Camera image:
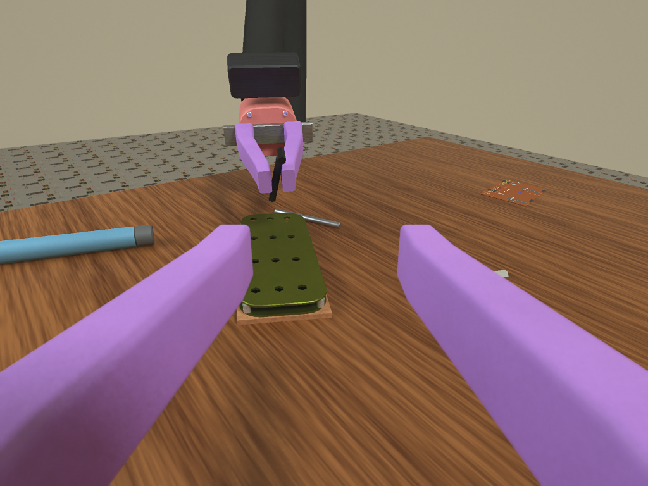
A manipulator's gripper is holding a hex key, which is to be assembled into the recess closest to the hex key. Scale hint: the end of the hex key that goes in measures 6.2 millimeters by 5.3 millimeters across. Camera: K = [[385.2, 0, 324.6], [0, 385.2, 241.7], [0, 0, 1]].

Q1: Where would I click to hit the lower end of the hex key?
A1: (271, 200)
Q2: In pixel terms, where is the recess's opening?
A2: (272, 237)
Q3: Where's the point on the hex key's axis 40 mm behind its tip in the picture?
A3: (280, 153)
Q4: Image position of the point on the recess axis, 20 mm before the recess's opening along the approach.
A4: (272, 215)
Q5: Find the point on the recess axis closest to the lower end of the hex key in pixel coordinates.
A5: (271, 200)
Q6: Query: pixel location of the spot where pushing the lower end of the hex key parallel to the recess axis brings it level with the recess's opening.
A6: (272, 236)
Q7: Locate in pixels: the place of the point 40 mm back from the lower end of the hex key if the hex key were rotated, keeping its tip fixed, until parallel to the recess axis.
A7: (270, 150)
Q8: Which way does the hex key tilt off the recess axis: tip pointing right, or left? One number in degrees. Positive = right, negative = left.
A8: -10
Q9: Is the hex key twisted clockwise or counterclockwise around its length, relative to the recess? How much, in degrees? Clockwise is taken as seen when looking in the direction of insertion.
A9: Unclear from this view: probably between 12 degrees clockwise and 47 degrees counterclockwise. I'd look again from closer, or from another side.
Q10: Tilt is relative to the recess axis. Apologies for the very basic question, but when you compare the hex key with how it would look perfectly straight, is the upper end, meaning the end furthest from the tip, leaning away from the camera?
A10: No
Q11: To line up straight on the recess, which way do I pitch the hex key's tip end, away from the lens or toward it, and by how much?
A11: Toward the lens, 8°
